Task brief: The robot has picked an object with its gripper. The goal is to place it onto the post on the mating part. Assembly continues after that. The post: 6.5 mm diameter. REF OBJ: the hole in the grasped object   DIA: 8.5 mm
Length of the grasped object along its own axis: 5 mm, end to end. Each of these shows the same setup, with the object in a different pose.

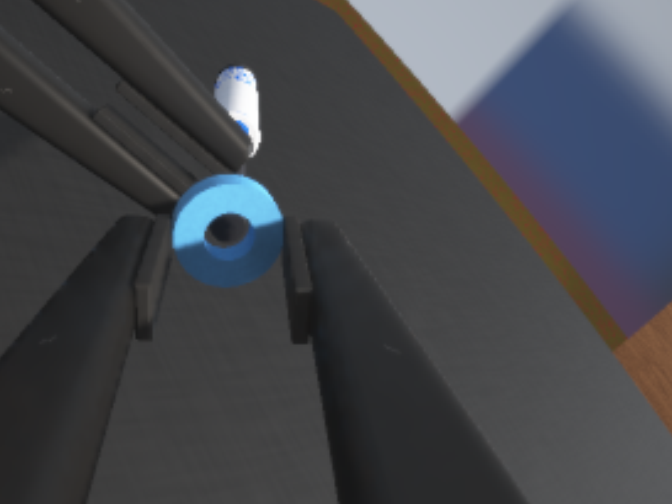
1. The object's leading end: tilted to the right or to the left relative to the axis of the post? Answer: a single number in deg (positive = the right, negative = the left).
-10

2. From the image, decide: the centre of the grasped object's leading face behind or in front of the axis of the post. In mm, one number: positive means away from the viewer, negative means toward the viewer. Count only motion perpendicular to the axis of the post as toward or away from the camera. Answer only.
-4
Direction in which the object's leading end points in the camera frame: [-0.18, -0.34, 0.92]
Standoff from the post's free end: 10 mm

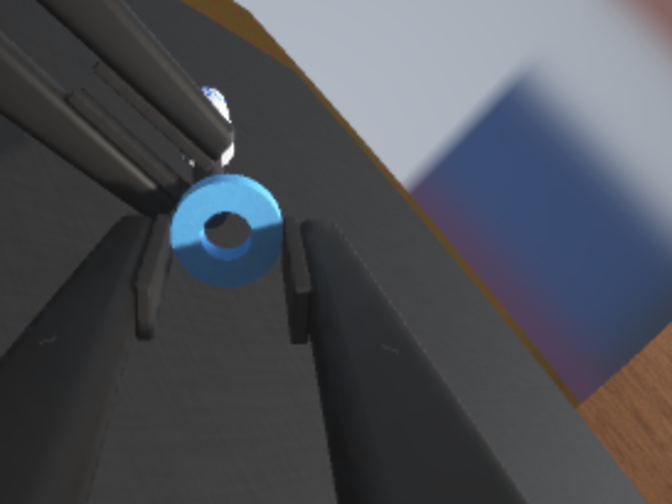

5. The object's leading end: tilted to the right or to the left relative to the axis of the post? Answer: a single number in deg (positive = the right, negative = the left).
3

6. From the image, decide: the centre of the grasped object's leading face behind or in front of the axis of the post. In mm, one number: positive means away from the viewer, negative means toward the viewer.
2
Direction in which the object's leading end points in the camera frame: [-0.01, -0.29, 0.96]
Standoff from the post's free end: 3 mm

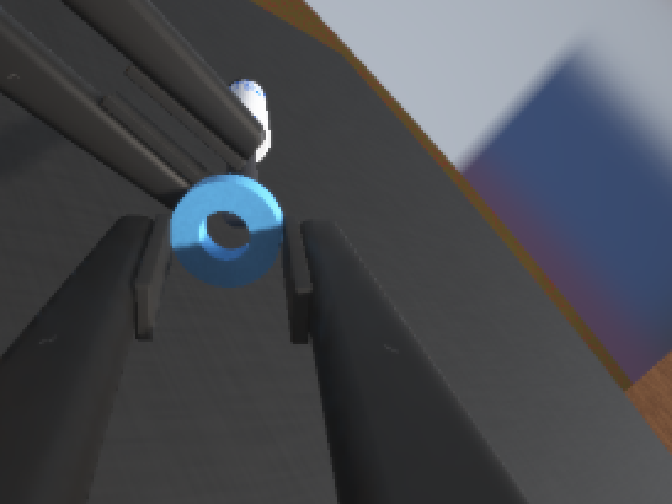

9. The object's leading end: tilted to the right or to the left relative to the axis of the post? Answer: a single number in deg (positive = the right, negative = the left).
9

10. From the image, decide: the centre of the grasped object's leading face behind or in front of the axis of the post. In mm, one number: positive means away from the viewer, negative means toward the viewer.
1
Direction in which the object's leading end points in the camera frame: [0.14, -0.28, 0.95]
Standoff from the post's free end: 6 mm

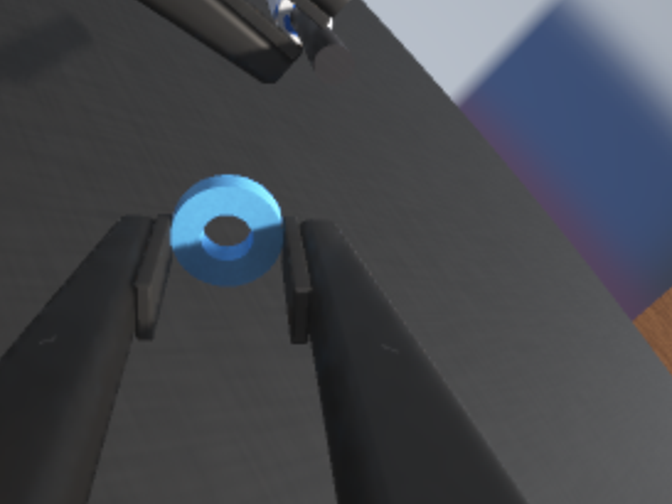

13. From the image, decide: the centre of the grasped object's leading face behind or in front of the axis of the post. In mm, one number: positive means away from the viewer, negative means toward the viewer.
24
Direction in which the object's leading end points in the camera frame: [-0.03, -0.40, 0.92]

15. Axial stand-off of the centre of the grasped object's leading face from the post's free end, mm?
Unclear when looking along the axis: about 0 to 3 mm. A look from the side would settle it.

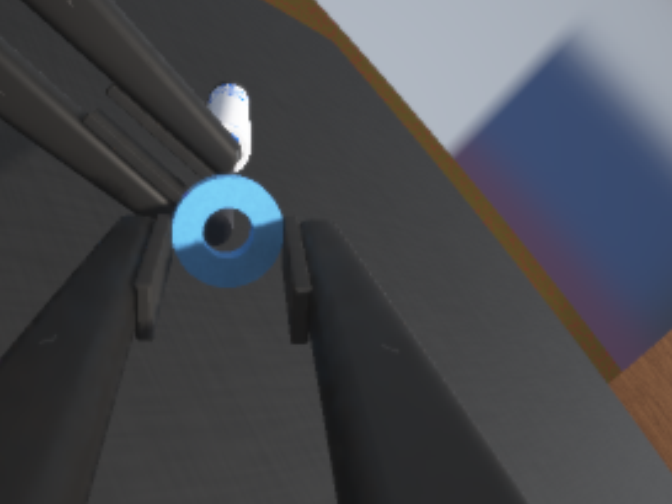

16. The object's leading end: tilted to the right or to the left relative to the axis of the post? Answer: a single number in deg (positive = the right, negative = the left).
-5

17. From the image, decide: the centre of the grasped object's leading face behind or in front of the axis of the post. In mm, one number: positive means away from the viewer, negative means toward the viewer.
-4
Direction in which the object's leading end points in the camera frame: [-0.12, -0.12, 0.99]
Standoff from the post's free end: 10 mm

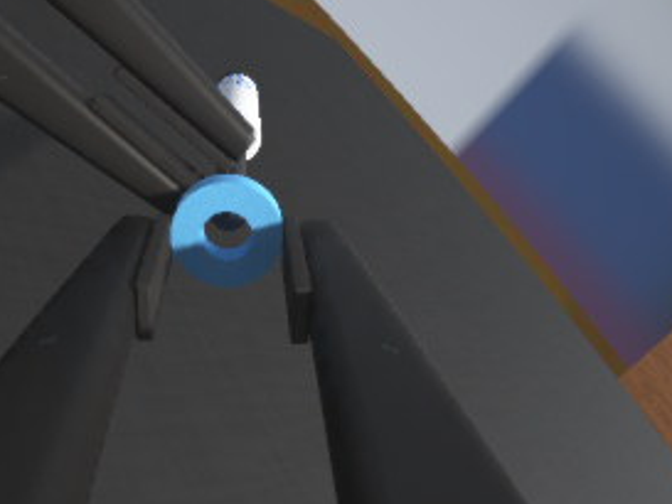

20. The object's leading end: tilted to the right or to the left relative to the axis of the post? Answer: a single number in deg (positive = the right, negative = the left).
0

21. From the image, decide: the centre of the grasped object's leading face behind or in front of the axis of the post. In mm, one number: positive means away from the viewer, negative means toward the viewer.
0
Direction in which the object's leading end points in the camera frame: [-0.01, -0.29, 0.96]
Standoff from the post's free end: 6 mm

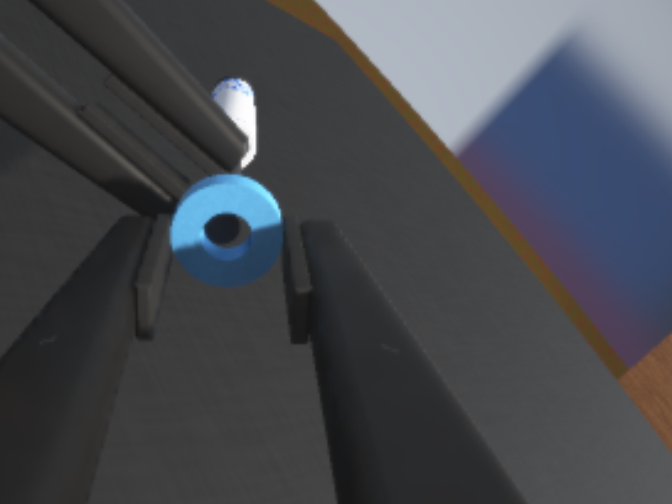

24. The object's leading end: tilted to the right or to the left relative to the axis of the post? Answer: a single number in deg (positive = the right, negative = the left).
-1

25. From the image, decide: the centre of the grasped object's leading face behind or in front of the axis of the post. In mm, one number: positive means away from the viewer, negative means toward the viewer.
-1
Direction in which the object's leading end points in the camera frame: [-0.02, -0.33, 0.94]
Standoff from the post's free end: 2 mm

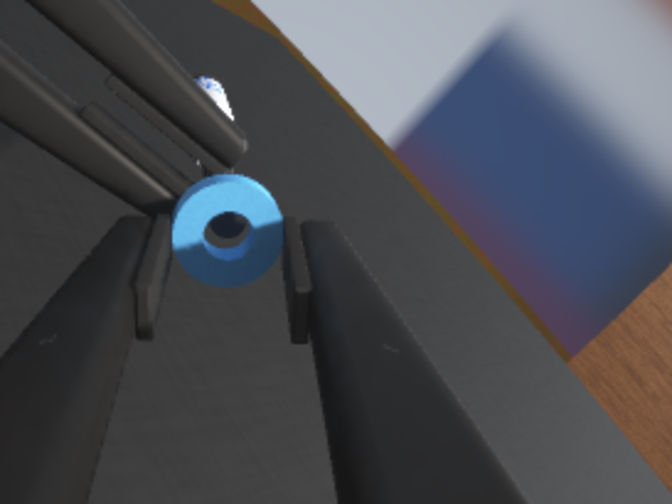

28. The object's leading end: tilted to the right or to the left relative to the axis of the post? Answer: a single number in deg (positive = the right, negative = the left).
-2

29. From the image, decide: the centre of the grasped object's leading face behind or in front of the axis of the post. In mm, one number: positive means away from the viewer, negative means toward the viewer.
-1
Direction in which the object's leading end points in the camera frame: [-0.14, -0.29, 0.95]
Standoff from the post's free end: 5 mm
